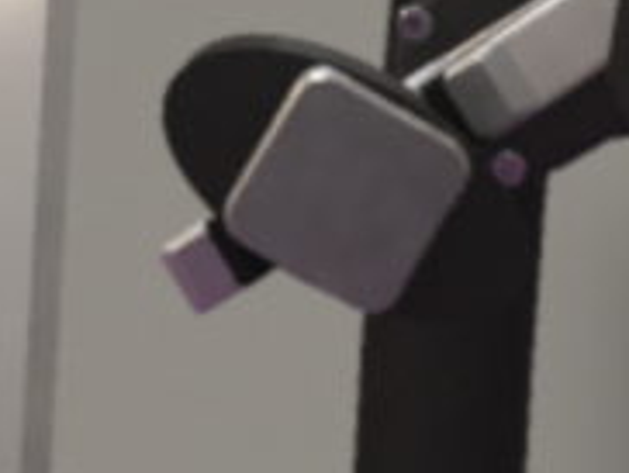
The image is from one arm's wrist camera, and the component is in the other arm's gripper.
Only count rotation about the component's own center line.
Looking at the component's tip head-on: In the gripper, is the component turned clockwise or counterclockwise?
counterclockwise

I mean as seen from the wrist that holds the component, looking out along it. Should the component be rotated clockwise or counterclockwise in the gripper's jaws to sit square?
counterclockwise

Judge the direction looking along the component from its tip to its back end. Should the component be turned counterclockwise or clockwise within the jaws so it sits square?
clockwise

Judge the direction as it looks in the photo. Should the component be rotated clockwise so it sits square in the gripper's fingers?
yes
